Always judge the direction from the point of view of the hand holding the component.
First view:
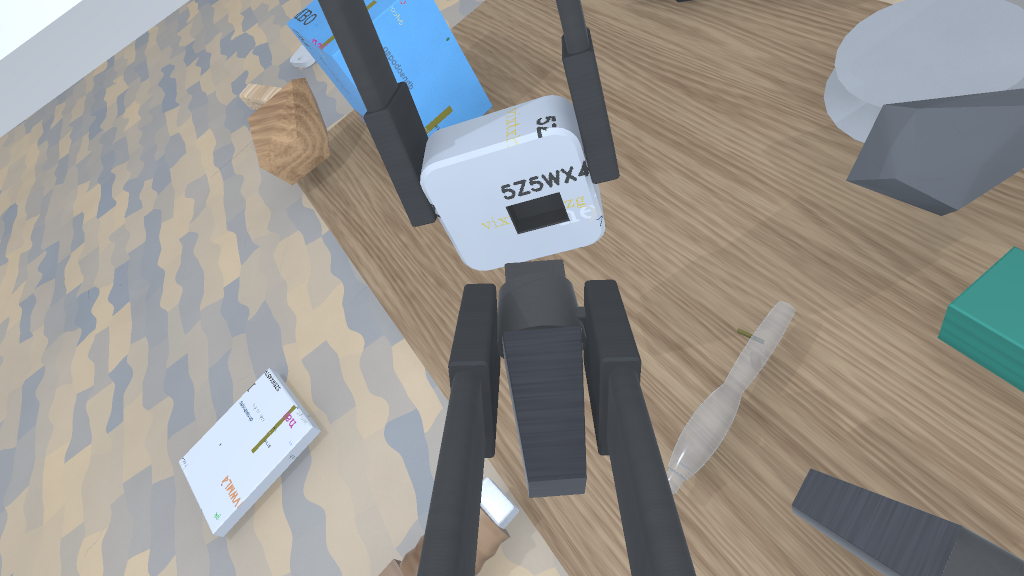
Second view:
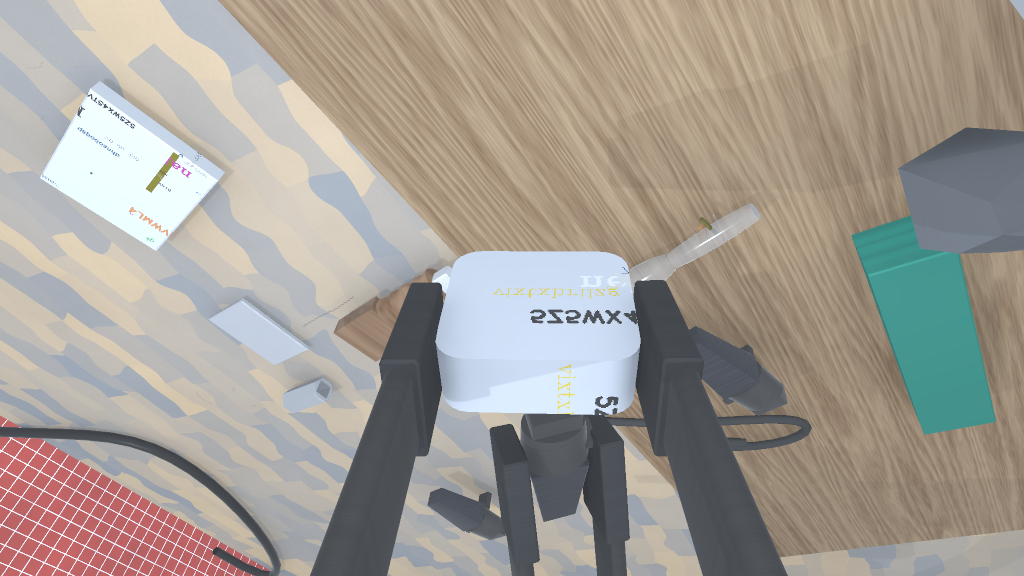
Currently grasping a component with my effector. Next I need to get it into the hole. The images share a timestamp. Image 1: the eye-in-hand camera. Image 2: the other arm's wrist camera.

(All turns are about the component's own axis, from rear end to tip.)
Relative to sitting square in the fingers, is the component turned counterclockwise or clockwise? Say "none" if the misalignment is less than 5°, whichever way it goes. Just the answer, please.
none
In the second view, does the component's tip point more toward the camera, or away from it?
Toward
